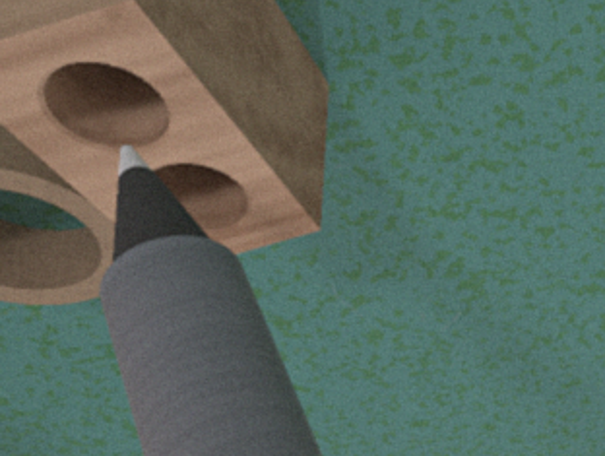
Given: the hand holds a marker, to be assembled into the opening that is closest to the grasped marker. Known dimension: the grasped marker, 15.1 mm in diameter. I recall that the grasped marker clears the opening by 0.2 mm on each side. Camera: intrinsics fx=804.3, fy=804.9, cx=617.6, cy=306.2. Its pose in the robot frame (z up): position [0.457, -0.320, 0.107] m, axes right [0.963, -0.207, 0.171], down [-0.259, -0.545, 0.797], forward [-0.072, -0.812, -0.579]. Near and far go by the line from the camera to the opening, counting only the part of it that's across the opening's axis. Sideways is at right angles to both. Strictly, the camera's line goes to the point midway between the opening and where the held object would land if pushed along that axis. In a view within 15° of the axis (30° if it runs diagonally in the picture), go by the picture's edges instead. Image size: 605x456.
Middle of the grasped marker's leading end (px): (127, 149)
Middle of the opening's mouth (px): (107, 109)
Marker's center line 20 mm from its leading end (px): (161, 247)
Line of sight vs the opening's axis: 43 degrees
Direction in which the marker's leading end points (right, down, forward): [-0.52, -0.69, 0.50]
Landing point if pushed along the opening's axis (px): (141, 96)

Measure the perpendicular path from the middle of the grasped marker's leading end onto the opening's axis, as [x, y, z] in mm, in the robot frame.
[-5.5, -0.5, 0.0]

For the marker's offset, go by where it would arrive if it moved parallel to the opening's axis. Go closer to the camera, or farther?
Farther.

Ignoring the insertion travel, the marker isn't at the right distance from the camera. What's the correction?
Move it farther from the camera.

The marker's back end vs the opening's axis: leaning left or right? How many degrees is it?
17 degrees right

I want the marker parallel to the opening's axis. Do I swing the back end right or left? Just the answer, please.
Left

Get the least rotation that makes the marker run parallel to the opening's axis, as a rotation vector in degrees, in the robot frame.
[-4, -21, 0]

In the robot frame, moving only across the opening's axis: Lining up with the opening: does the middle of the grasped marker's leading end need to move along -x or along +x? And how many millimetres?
5.5 mm -x

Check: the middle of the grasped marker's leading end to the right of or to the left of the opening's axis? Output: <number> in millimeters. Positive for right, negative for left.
3.4

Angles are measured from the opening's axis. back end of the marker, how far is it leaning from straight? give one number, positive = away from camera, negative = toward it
-13°

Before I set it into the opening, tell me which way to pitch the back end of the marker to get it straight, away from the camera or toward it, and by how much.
Away from the camera by 13°
